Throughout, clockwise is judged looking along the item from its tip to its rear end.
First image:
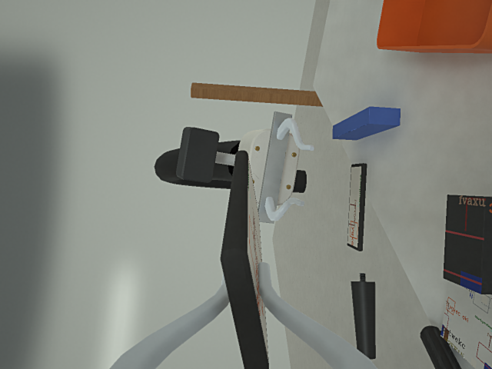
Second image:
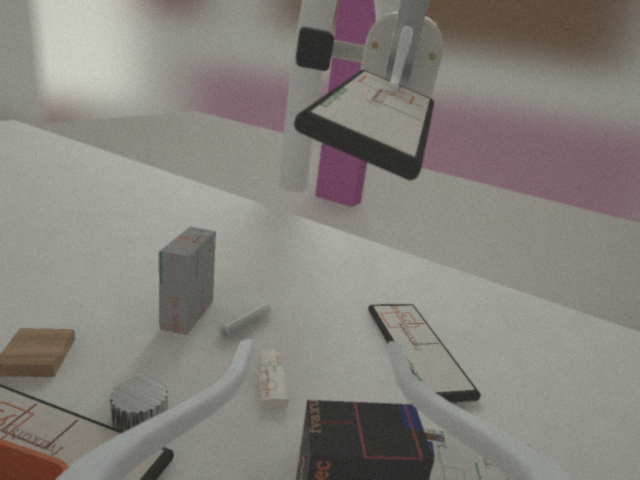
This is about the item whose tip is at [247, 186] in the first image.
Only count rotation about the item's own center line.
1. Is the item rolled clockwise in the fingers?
yes

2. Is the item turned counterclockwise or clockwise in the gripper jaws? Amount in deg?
11° clockwise
